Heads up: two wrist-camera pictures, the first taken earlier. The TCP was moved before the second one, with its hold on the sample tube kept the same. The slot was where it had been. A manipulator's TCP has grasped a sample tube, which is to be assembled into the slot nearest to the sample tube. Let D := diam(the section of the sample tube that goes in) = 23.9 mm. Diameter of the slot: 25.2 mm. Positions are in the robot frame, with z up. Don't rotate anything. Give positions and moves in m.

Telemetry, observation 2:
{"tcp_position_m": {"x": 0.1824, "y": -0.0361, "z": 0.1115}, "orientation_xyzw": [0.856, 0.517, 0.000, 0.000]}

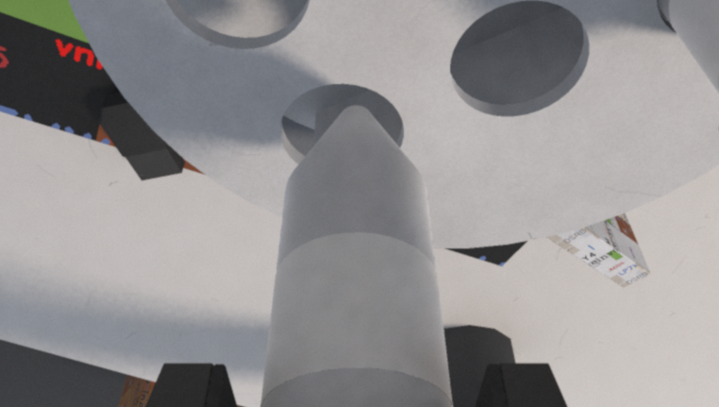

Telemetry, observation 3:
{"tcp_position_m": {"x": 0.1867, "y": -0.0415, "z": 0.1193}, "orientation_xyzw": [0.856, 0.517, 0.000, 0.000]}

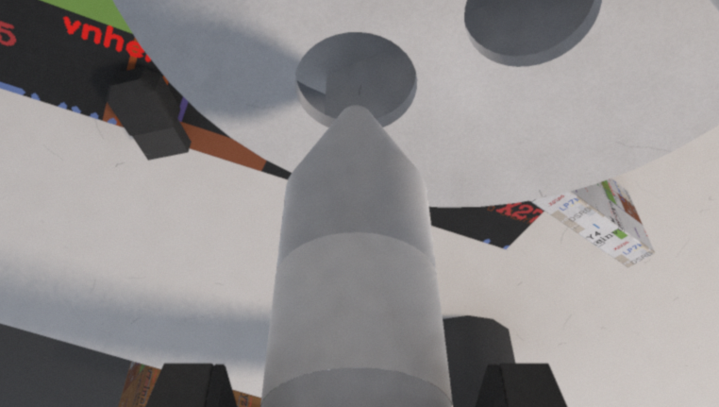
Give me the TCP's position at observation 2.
{"x": 0.1824, "y": -0.0361, "z": 0.1115}
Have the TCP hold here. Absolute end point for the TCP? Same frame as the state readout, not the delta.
{"x": 0.1867, "y": -0.0415, "z": 0.1193}
